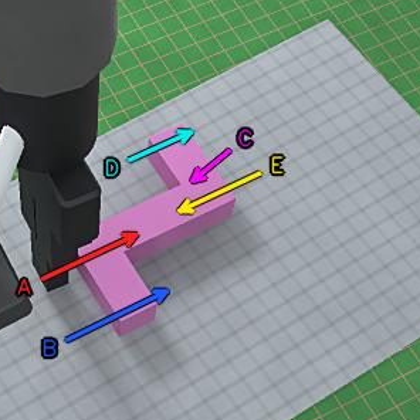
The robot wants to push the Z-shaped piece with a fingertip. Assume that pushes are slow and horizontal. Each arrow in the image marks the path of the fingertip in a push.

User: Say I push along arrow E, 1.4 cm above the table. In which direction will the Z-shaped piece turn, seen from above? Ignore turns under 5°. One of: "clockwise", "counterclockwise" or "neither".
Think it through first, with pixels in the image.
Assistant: The push goes from [259, 173] to [179, 210].
In the image, it goes mostly left.
The center of mass is at [151, 226].
The push's line passes through the center of mass.
Pushing left, through the center of mass, slides it with almost no turn.
Answer: neither
